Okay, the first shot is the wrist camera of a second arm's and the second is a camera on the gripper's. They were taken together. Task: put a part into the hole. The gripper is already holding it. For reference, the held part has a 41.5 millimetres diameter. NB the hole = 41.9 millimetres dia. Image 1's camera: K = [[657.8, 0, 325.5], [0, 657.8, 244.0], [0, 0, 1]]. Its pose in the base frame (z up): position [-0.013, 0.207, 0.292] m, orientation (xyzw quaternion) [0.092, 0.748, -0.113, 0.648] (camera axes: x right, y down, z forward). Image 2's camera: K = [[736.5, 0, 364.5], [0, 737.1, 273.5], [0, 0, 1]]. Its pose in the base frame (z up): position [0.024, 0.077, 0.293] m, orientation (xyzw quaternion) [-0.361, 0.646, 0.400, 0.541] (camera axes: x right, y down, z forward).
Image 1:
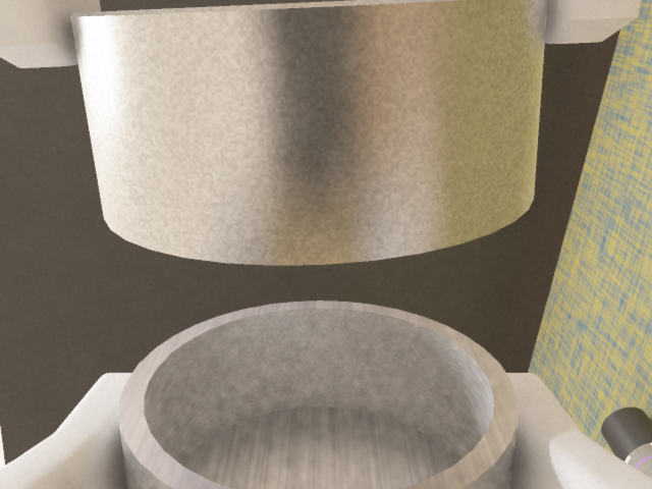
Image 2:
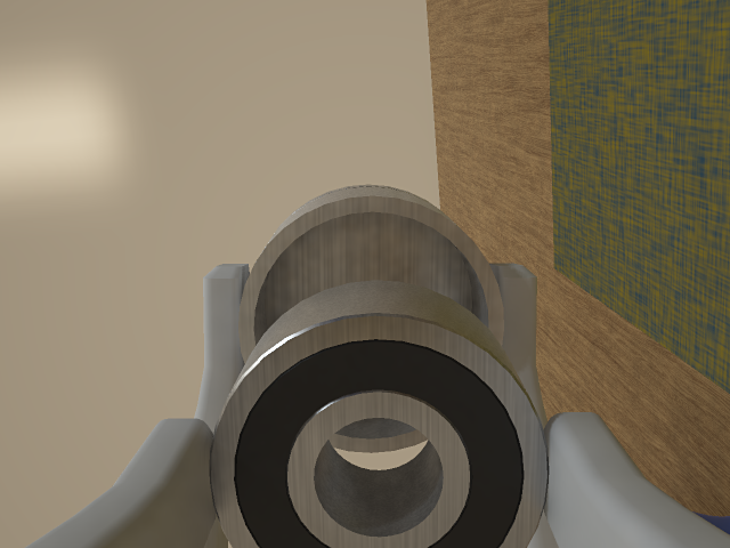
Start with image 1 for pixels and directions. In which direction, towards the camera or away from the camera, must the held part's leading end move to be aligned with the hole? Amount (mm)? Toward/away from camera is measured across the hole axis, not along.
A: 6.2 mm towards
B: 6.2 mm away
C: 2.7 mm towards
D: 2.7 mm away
B
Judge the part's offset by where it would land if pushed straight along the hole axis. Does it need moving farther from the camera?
Yes.
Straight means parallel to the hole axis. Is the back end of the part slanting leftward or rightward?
It slants leftward.
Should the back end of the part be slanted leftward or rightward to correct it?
It should be slanted rightward.
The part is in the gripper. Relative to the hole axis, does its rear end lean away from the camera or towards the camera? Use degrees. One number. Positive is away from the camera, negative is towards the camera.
0
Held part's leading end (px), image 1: [318, 187]
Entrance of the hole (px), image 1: [319, 381]
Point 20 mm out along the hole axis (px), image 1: [318, 226]
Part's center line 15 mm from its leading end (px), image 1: [311, 31]
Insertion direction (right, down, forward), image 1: [0.00, 0.94, 0.34]
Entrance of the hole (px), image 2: [371, 329]
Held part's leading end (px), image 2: [378, 420]
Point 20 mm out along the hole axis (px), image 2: [376, 365]
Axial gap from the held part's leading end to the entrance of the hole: 26.1 mm
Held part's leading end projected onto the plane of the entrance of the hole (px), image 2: [371, 362]
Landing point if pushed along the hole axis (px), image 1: [319, 409]
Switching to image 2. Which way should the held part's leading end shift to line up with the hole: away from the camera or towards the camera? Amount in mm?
Towards, 6.1 mm
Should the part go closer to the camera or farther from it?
Closer
